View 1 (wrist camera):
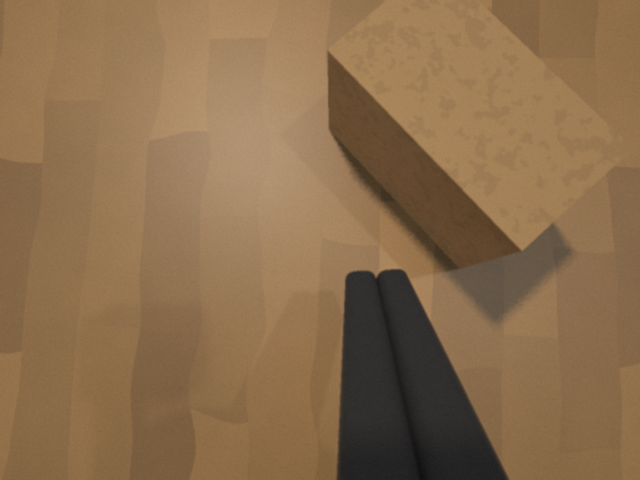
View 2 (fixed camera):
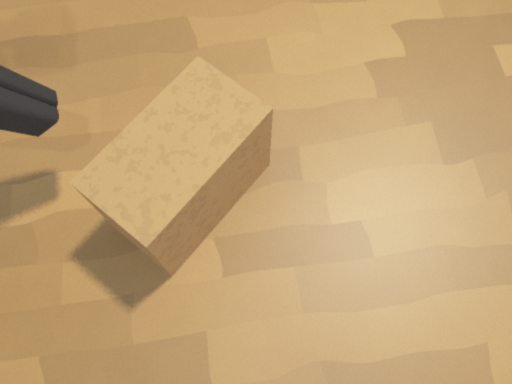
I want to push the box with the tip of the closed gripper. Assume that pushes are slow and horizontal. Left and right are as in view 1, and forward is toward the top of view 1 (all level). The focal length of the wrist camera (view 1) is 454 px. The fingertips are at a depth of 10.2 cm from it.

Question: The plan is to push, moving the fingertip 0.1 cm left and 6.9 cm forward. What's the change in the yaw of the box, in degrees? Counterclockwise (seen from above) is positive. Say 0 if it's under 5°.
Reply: -28

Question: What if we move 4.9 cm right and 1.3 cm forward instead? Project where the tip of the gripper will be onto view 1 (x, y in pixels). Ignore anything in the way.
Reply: (592, 236)
